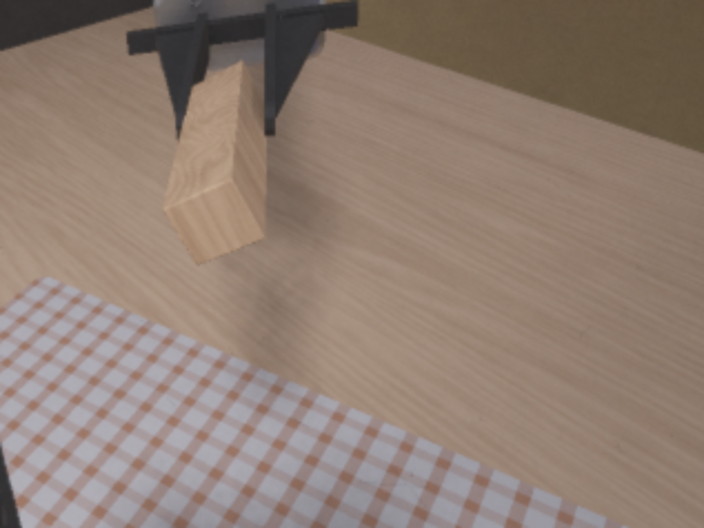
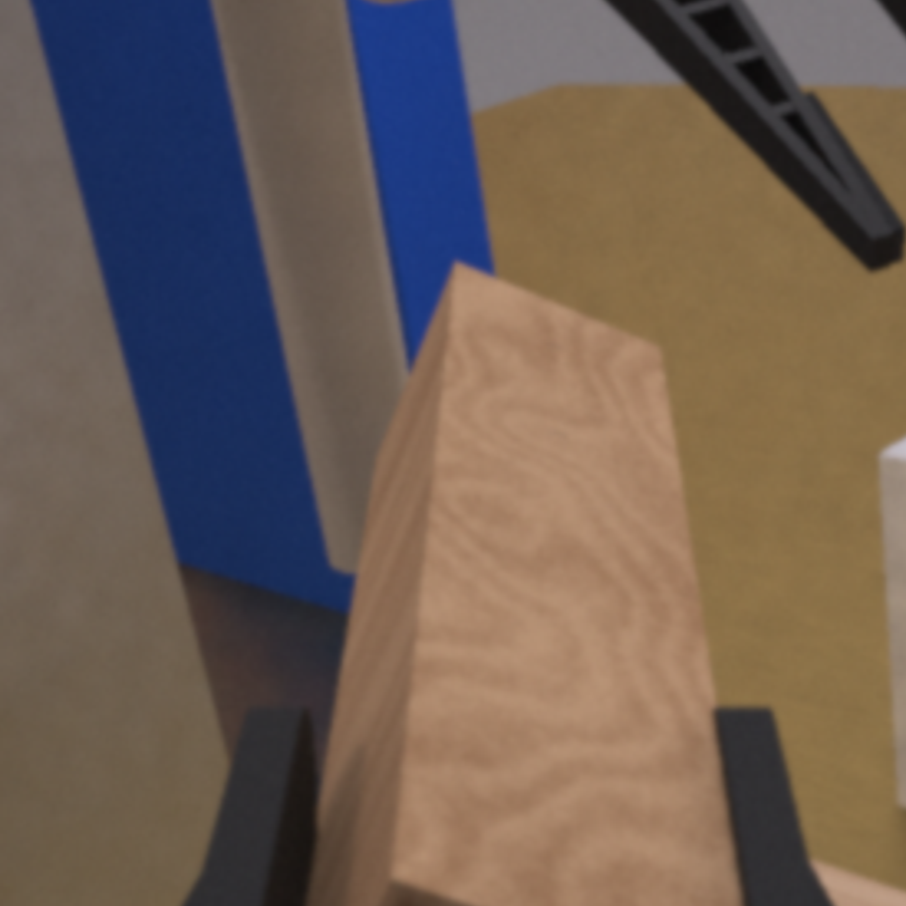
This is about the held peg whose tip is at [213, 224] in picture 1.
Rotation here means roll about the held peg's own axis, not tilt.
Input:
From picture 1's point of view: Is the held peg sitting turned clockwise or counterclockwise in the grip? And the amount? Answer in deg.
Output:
counterclockwise, 22.9 degrees
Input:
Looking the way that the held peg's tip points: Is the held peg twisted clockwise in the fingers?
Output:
yes
